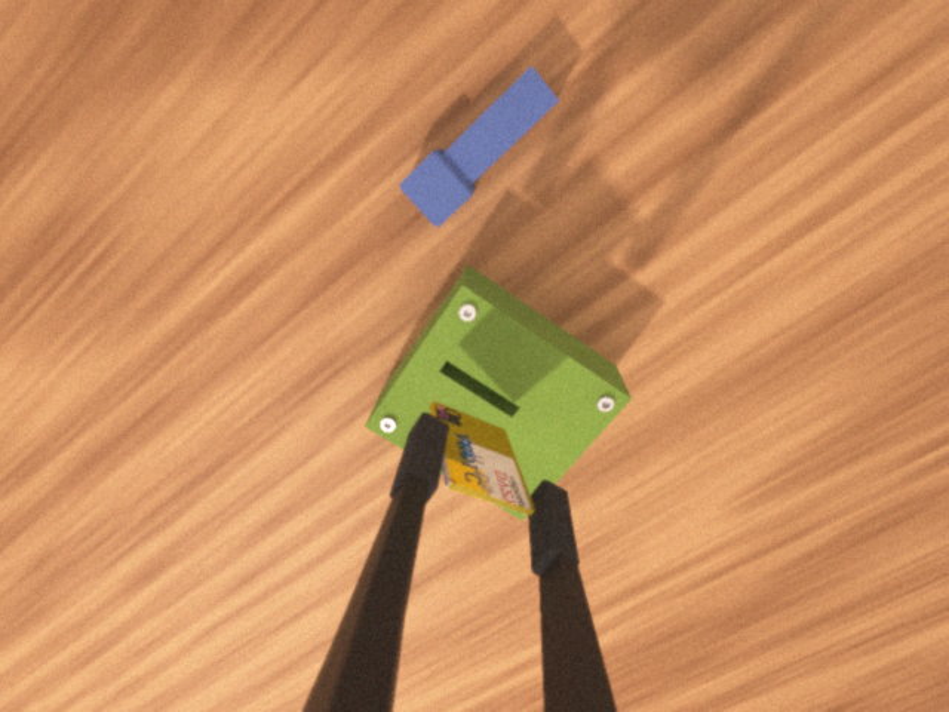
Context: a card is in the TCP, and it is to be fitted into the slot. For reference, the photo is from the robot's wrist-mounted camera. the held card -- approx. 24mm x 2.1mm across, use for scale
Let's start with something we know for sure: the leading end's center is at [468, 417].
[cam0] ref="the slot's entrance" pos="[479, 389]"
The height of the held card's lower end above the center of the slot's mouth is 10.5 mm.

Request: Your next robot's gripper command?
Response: Swing the card's rear end 14° left and 7° towards the camera, pivoting on its leading end. Roll it 3° clockwise, as seen from its rear end. Shift the card 2 mm right and 4 mm towards the camera. Then guide it straight in.
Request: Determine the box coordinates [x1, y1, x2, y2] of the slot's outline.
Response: [438, 360, 520, 417]
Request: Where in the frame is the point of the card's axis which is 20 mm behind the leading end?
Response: [482, 465]
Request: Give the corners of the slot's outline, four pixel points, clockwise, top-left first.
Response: [446, 360], [520, 407], [511, 417], [438, 371]
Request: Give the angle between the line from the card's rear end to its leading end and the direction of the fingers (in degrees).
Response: 16
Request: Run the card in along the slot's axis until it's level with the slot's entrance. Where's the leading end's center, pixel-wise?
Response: [470, 400]
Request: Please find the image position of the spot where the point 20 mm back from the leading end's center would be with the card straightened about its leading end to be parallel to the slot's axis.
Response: [463, 456]
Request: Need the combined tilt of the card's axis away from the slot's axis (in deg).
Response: 16
